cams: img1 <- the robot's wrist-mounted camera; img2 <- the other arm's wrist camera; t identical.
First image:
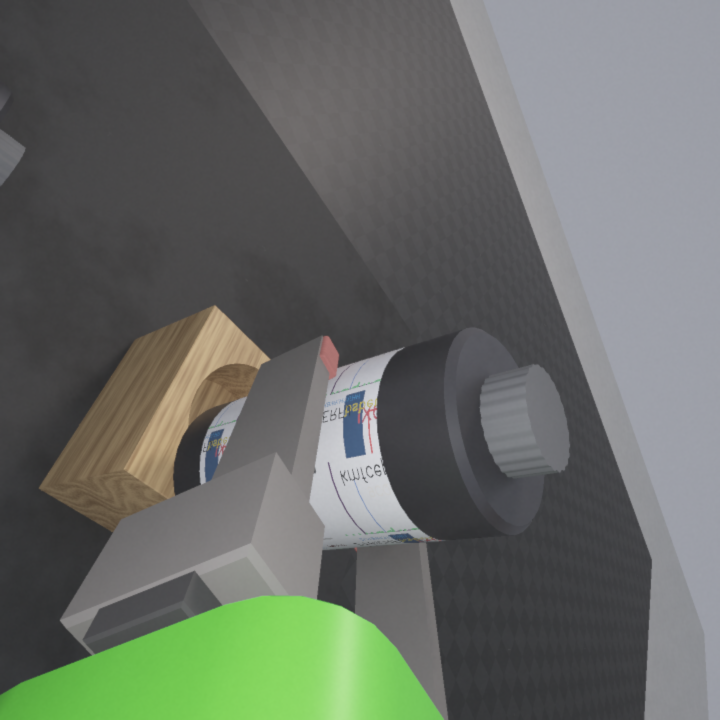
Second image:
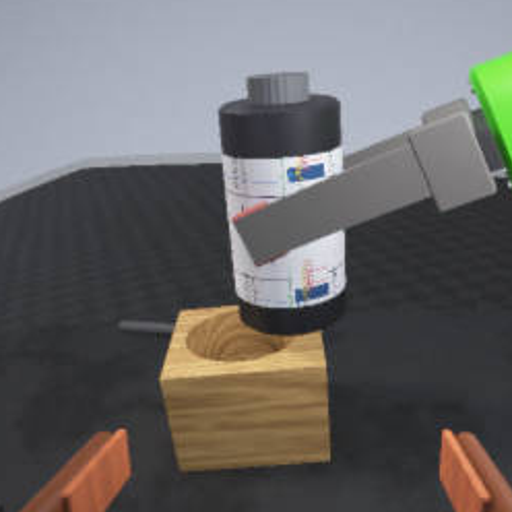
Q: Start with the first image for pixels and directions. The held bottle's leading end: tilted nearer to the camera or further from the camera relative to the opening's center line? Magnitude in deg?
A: 1° further

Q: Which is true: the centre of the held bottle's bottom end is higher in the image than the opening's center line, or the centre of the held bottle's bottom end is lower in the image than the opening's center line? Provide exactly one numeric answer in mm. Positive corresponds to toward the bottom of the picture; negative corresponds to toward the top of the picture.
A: 15.6

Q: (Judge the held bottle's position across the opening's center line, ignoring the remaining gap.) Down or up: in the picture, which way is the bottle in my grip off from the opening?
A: down

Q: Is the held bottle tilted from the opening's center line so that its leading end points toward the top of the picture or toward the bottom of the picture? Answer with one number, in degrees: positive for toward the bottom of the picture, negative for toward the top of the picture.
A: 1

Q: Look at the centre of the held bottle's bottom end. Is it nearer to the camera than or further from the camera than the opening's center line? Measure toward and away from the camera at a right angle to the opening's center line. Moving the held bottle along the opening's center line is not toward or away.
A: Nearer

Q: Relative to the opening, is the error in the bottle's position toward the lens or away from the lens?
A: Toward the lens
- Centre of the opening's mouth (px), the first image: (248, 434)
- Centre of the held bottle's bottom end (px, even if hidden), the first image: (234, 478)
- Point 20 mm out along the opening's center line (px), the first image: (283, 427)
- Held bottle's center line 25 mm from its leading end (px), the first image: (281, 469)
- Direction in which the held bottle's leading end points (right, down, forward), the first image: [-0.78, 0.25, 0.57]
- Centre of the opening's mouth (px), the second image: (242, 333)
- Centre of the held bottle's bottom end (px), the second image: (292, 312)
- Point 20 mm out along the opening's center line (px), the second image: (238, 299)
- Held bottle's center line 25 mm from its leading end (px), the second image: (289, 267)
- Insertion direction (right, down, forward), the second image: [0.05, 0.84, 0.54]
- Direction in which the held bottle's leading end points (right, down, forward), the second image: [0.04, 0.83, 0.56]
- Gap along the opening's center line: 14.0 mm
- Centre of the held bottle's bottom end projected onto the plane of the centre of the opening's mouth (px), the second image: (294, 336)
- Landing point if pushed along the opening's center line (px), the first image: (209, 482)
